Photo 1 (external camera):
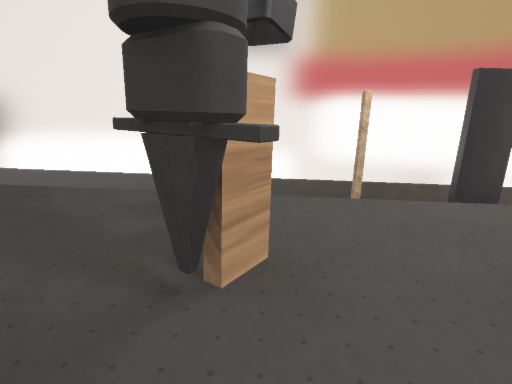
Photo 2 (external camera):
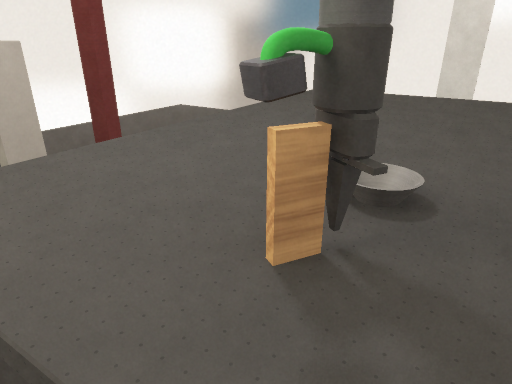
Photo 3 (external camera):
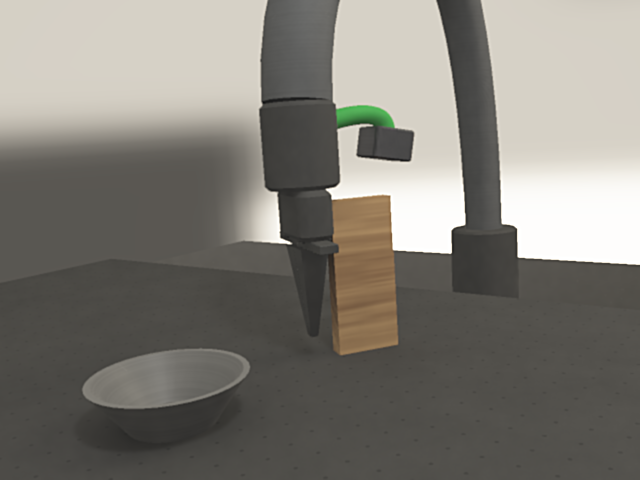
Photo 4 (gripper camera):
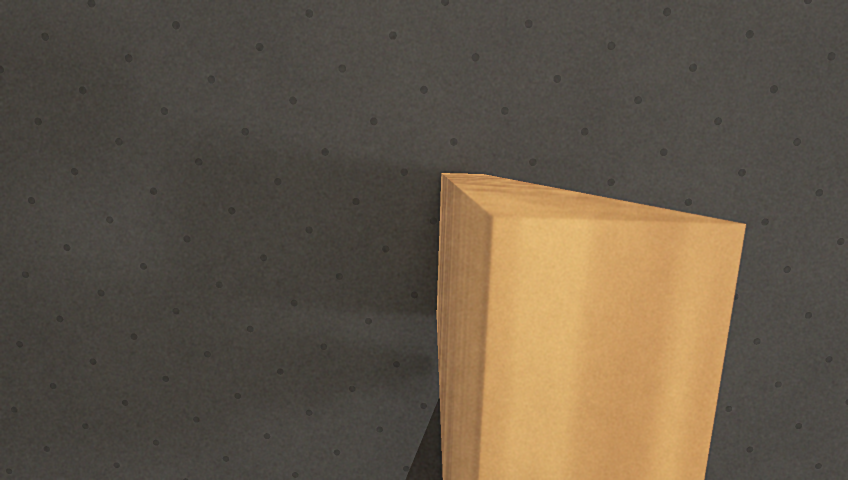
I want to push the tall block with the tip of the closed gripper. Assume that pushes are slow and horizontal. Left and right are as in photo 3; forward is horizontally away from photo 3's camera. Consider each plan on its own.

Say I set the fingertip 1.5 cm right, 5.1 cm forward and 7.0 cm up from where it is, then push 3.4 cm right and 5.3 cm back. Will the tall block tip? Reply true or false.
true

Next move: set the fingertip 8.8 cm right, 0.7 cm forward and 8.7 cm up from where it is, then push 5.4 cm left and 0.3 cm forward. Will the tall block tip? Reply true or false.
true

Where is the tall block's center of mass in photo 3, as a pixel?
(361, 273)
